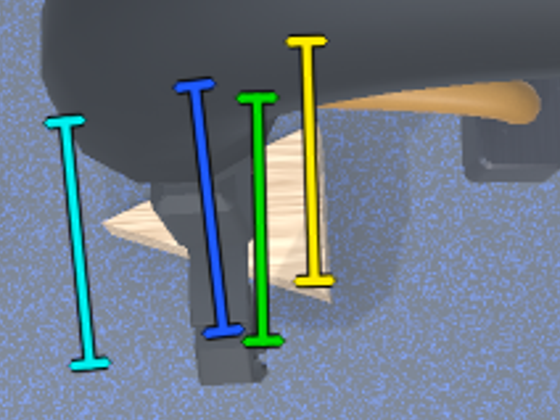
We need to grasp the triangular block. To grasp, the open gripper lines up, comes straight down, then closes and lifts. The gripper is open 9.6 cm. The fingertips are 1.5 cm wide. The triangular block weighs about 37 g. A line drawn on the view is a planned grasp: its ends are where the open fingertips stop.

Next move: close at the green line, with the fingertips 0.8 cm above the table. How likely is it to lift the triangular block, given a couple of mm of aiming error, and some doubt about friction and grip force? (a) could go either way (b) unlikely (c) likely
c
